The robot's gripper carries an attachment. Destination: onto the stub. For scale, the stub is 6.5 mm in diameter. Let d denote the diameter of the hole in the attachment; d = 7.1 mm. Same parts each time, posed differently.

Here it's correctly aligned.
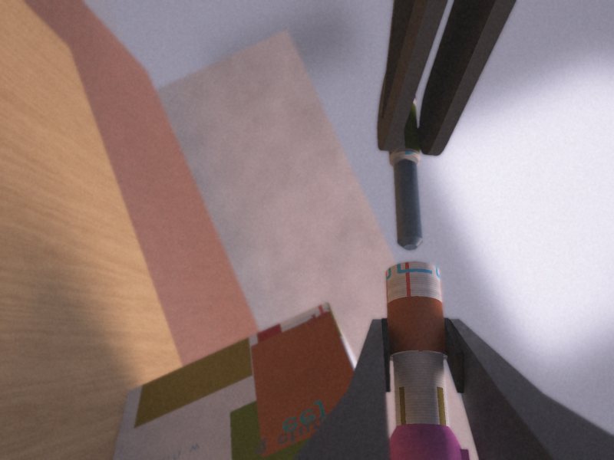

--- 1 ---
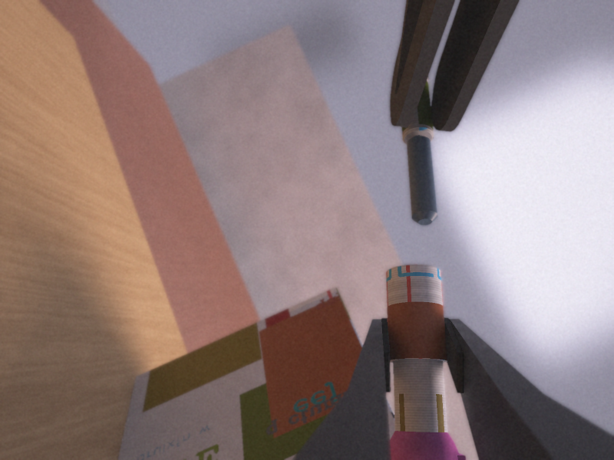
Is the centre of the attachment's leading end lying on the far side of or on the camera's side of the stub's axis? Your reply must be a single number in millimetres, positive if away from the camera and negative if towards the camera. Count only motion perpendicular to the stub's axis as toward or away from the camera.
0.9
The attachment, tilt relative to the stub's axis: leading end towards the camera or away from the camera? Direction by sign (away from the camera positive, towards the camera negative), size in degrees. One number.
-8
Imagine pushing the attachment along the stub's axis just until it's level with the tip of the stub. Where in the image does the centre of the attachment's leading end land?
(409, 225)
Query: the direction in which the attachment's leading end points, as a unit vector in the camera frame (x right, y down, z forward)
[0.02, -0.94, 0.35]
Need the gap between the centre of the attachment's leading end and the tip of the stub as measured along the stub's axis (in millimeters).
12.5

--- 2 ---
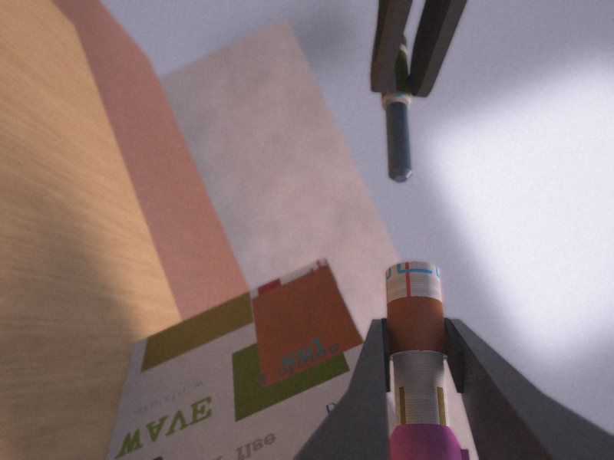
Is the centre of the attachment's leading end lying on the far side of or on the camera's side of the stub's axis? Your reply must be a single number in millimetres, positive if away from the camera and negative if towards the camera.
0.5
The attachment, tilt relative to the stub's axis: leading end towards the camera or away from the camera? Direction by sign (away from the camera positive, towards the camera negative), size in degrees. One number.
0
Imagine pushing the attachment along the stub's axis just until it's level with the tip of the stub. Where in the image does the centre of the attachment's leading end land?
(406, 180)
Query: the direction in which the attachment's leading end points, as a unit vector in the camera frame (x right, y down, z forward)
[0.04, -0.88, 0.48]
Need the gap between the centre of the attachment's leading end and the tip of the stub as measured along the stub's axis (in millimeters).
26.7

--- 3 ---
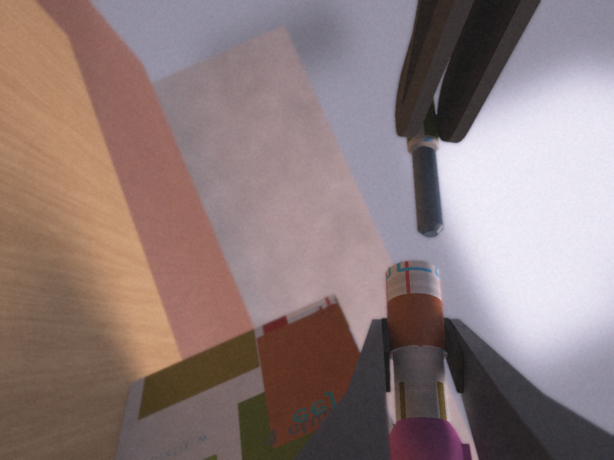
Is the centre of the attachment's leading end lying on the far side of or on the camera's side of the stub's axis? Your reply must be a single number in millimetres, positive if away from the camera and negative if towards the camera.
3.2
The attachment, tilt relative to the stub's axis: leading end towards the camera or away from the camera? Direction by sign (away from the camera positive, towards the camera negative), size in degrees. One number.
5
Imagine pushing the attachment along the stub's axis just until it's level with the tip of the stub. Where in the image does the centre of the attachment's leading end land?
(409, 241)
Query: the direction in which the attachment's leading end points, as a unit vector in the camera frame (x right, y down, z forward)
[0.05, -0.83, 0.55]
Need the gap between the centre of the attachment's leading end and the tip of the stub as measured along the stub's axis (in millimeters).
8.5

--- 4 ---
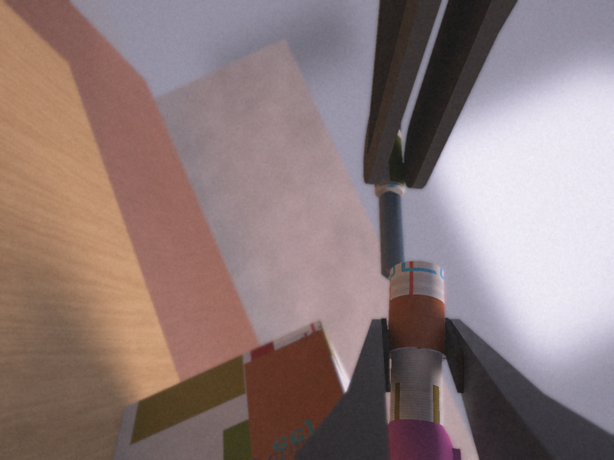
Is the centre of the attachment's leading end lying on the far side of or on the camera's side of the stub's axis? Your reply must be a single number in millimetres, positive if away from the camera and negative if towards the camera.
-7.2
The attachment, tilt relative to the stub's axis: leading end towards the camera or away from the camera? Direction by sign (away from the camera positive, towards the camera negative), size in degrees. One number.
3
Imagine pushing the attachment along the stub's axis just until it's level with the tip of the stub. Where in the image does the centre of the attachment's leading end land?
(416, 266)
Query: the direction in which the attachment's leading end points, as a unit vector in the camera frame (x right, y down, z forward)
[0.11, -0.85, 0.51]
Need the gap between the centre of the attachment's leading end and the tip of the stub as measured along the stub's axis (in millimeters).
1.7

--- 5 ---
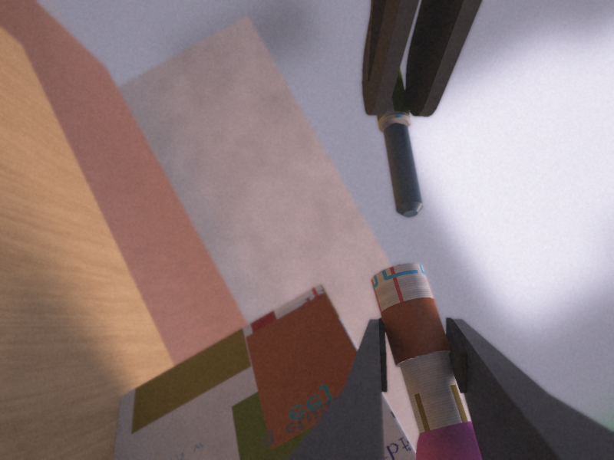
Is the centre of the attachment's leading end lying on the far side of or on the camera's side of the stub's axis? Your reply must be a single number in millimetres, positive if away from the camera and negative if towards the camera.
7.7
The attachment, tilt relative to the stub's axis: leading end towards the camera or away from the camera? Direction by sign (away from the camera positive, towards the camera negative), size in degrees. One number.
-4
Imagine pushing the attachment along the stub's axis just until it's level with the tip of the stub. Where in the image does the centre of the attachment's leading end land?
(390, 231)
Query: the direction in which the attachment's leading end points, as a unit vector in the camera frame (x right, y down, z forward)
[-0.21, -0.88, 0.42]
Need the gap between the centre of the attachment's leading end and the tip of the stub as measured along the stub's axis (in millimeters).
11.2

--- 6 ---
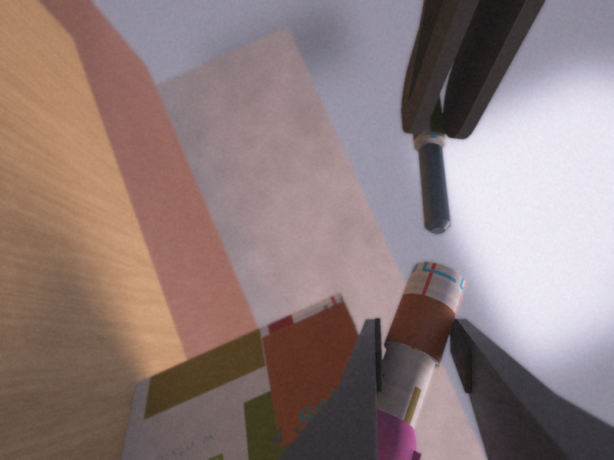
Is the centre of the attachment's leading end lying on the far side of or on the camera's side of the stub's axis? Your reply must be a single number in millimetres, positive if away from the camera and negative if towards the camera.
3.3
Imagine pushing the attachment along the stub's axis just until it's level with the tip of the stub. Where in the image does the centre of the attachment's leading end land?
(435, 237)
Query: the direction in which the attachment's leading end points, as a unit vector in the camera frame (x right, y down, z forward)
[0.41, -0.82, 0.41]
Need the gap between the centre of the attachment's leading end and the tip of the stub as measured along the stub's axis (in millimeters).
10.2

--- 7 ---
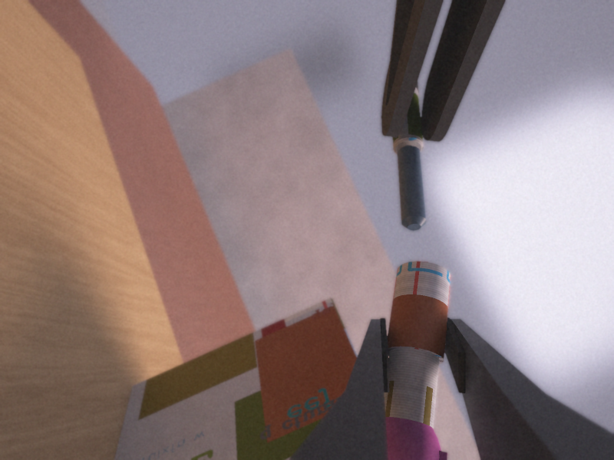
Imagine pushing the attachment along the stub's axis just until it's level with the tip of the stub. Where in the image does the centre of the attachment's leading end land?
(419, 227)
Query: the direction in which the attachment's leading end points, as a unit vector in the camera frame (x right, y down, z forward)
[0.21, -0.85, 0.48]
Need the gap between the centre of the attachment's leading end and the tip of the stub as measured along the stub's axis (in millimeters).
12.9
